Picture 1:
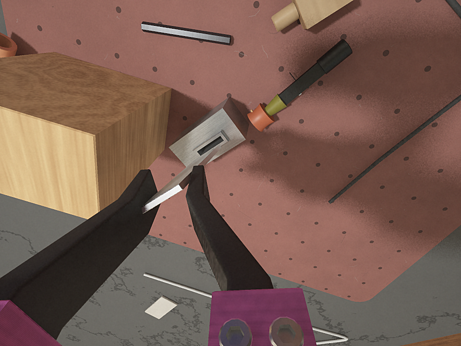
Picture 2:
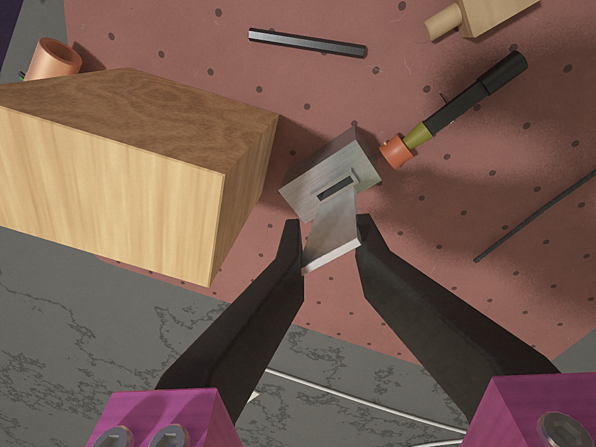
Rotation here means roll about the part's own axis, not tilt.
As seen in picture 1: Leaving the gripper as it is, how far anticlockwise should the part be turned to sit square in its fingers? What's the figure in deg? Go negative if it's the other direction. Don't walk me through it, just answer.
-28
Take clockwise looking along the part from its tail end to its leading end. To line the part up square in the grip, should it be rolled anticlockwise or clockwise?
Clockwise
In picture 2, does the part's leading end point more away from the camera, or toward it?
Away
